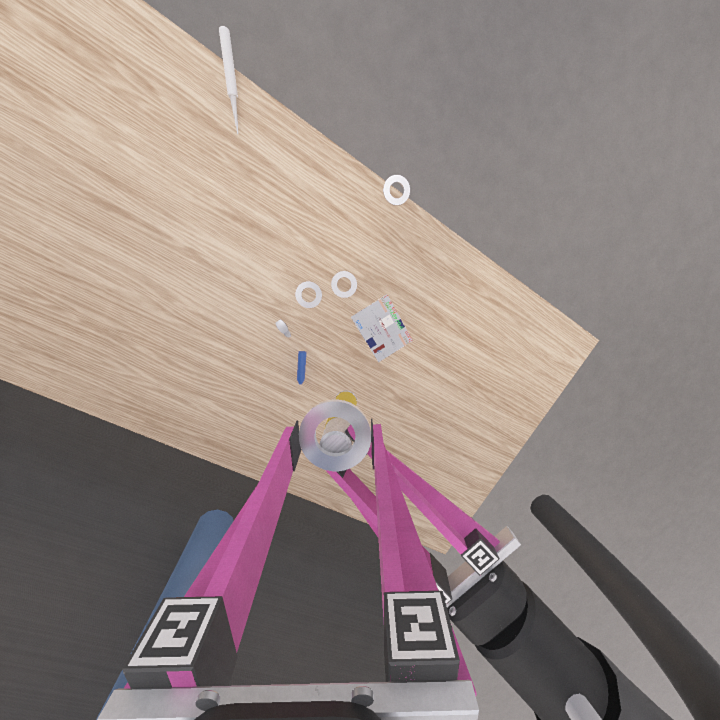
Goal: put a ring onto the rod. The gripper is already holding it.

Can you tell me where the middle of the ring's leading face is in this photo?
[335, 434]

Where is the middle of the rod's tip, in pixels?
[335, 447]

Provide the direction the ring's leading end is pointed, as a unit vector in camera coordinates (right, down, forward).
[0.01, -0.12, 0.99]

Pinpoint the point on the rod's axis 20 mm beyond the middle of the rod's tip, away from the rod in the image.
[332, 461]

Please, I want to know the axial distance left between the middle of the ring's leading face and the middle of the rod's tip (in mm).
4 mm

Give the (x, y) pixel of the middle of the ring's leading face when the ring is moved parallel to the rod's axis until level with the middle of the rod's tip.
[336, 431]

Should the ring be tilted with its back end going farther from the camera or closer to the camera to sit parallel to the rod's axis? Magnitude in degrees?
0°

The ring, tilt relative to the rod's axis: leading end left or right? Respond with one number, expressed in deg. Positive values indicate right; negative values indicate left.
0

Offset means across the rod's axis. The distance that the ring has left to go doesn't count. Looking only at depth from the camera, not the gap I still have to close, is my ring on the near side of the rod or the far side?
It's on the near side.

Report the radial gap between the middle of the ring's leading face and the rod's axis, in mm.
11 mm
